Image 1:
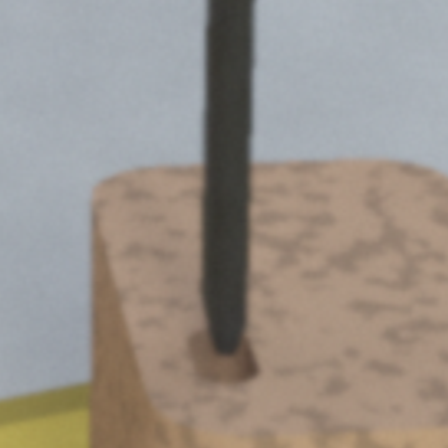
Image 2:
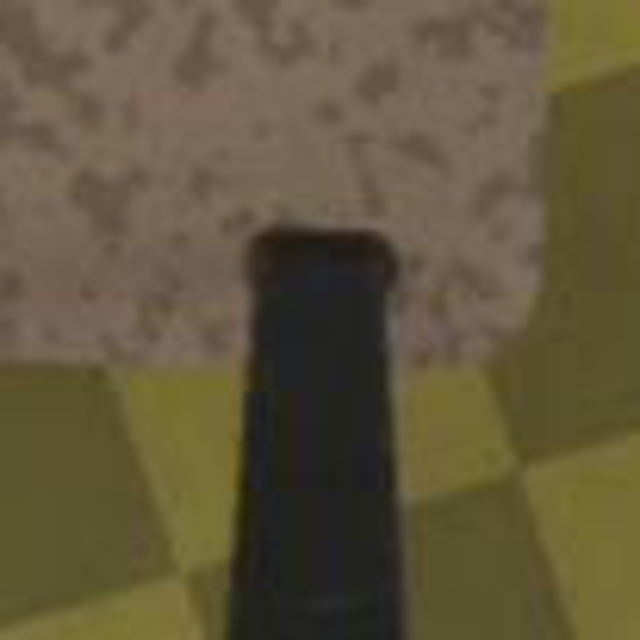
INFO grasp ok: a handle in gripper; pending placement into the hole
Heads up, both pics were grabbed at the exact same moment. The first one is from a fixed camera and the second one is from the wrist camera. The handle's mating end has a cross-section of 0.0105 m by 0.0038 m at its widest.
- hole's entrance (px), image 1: (222, 355)
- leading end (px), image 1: (223, 343)
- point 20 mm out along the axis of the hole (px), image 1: (226, 167)
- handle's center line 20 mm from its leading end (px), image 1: (227, 154)
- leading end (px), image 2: (319, 273)
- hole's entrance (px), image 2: (319, 266)
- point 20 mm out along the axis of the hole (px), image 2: (318, 386)
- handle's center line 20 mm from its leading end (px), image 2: (318, 395)
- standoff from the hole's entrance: 0.1 cm
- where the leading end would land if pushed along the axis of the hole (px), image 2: (319, 266)
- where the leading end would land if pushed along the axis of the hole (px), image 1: (222, 355)
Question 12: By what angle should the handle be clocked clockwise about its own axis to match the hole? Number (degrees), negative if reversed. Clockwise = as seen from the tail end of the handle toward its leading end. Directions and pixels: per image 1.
0
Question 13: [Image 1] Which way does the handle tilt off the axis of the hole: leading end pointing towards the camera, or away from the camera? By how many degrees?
0 degrees
